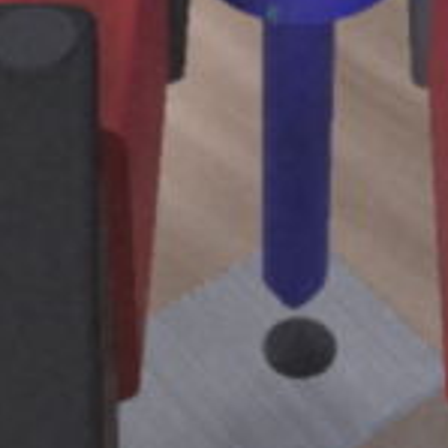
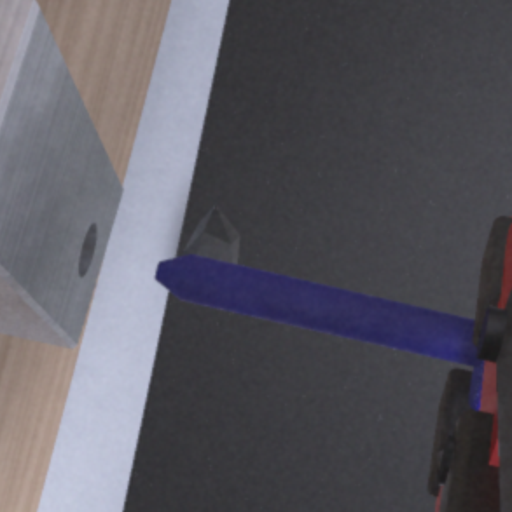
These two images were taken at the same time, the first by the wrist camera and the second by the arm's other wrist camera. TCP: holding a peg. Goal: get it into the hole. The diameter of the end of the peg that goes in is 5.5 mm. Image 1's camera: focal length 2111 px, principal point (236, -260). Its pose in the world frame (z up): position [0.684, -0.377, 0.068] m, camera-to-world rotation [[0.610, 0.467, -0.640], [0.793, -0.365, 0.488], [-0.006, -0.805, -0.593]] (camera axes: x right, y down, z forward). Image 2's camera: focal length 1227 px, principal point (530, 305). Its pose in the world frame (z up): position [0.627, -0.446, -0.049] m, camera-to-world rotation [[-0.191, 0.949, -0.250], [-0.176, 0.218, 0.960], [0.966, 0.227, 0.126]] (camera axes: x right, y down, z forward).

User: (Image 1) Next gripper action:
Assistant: Shift the peg 0.5 mm right and 1.5 mm away from the camera. Then slide it straight in.
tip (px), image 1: (294, 298)
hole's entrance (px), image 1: (299, 347)
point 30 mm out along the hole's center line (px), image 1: (304, 103)
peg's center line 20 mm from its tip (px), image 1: (297, 131)
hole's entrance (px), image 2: (88, 250)
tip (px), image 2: (157, 270)
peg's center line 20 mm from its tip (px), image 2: (329, 309)
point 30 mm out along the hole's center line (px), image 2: (344, 309)
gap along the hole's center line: 8.4 mm
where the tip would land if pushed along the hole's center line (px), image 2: (84, 253)
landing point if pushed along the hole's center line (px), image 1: (293, 361)
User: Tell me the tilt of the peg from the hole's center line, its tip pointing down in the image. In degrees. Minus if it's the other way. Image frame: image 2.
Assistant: 0
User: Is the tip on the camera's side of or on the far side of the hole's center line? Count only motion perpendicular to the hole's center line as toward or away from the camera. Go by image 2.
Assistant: camera's side
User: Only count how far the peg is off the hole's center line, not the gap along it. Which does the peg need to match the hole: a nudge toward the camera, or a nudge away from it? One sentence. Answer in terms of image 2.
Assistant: It needs a nudge away from the camera.
